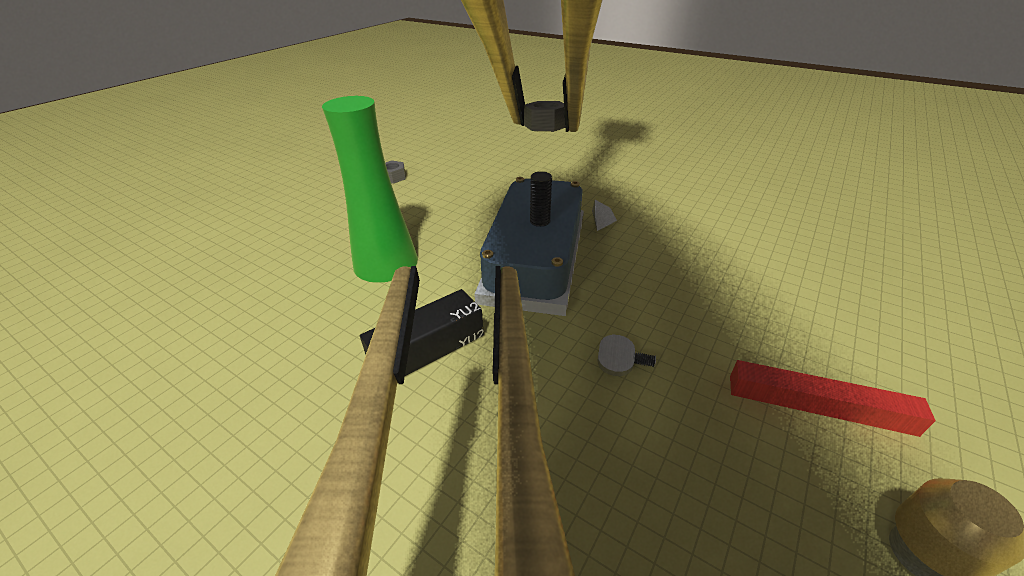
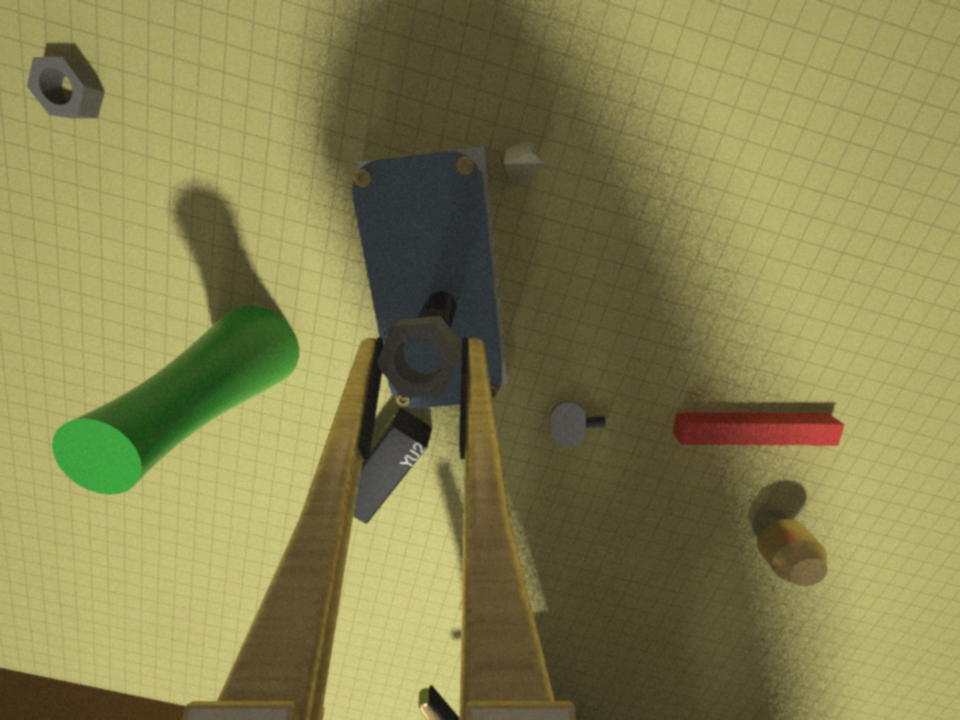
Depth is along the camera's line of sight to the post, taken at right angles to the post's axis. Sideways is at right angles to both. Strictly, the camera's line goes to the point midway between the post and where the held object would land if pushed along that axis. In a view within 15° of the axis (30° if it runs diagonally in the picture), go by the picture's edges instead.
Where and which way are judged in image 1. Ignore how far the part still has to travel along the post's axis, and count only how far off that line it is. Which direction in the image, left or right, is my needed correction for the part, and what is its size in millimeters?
Left, 1.5 mm
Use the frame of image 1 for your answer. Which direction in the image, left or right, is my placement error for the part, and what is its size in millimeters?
Right, 1.5 mm
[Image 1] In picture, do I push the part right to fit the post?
No
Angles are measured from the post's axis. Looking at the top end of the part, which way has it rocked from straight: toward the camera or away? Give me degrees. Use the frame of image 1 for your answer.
Away from the camera, 6°
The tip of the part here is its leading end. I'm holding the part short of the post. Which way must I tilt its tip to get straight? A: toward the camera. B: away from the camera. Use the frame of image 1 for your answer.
B
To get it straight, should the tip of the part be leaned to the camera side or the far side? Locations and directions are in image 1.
Lean it 6° to the far side.
